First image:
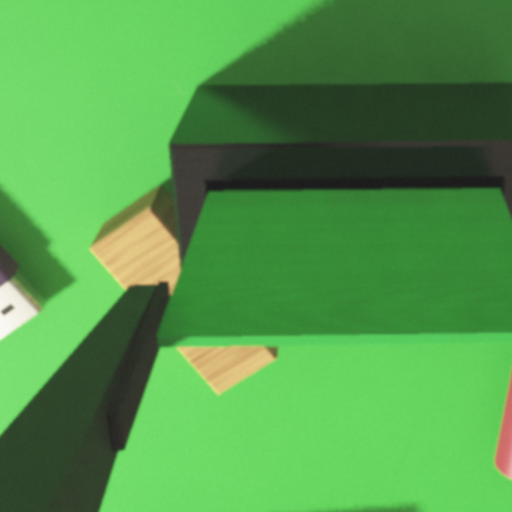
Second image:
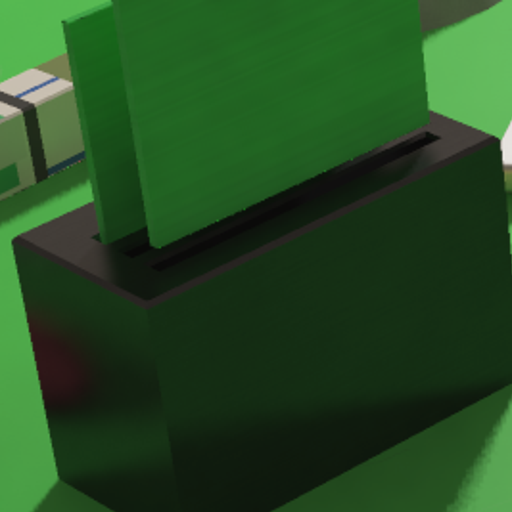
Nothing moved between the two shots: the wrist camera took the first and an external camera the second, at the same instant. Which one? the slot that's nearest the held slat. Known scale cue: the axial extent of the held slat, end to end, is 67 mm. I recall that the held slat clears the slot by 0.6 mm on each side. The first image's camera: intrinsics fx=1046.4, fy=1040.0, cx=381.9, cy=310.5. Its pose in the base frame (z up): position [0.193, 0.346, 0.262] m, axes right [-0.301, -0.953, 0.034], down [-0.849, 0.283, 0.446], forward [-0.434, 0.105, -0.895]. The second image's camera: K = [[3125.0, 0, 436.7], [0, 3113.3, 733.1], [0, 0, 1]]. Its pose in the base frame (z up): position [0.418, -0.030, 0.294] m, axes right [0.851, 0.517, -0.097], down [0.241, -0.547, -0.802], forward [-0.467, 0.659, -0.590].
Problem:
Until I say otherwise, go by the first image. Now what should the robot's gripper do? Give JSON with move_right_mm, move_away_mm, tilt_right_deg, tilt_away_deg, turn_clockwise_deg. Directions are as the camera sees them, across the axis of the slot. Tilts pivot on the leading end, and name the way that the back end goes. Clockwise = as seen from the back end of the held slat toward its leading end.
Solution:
{"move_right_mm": 0.2, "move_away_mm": -0.4, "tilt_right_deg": 0, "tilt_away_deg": 0, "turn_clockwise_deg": 0}
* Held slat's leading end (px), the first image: (354, 194)
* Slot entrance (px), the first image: (355, 187)
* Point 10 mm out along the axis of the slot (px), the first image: (356, 204)
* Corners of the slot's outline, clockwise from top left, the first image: (208, 182), (501, 178), (501, 193), (209, 196)
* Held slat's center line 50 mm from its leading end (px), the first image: (356, 293)
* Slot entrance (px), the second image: (296, 199)
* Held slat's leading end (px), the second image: (294, 183)
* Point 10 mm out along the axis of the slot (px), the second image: (289, 147)
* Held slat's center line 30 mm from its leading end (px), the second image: (273, 22)
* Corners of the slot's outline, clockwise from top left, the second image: (148, 263), (425, 133), (437, 138), (160, 269)
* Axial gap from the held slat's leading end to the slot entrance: 2.9 mm
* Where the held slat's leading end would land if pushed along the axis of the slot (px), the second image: (296, 198)
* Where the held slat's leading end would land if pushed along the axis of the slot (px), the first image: (354, 189)
